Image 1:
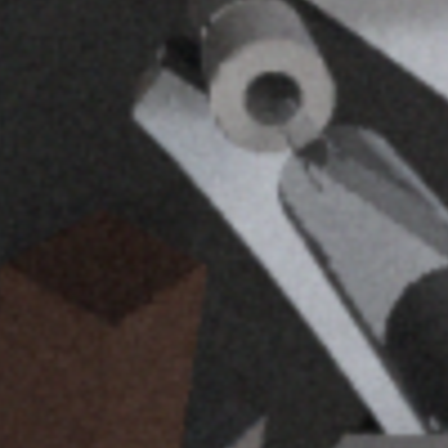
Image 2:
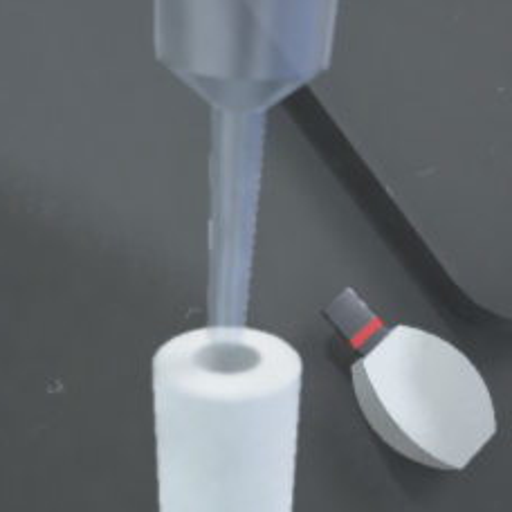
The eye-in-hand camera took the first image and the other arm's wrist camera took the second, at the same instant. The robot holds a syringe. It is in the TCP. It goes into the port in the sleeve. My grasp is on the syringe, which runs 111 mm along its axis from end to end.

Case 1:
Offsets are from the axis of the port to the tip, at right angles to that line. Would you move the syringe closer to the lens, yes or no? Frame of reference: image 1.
Yes
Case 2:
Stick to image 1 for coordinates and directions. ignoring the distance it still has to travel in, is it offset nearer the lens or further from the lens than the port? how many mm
further from the lens, 1 mm
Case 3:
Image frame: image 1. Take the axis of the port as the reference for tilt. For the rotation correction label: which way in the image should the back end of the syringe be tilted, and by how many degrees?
Left, 6°
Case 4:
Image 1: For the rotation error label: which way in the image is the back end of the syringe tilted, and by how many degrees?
Right, 6°
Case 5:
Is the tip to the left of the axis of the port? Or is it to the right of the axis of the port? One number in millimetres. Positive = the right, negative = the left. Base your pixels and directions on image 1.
1
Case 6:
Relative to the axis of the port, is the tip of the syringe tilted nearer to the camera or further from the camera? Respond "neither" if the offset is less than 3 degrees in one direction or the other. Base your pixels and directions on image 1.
Nearer
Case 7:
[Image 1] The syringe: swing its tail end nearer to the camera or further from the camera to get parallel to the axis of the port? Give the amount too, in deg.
4 degrees nearer
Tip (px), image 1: (284, 112)
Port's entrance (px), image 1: (273, 98)
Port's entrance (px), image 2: (227, 357)
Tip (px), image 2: (225, 336)
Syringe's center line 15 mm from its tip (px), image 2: (236, 161)
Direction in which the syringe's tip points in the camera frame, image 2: [-0.05, 0.79, 0.61]
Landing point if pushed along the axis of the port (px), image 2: (225, 364)
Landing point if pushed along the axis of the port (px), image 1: (281, 105)
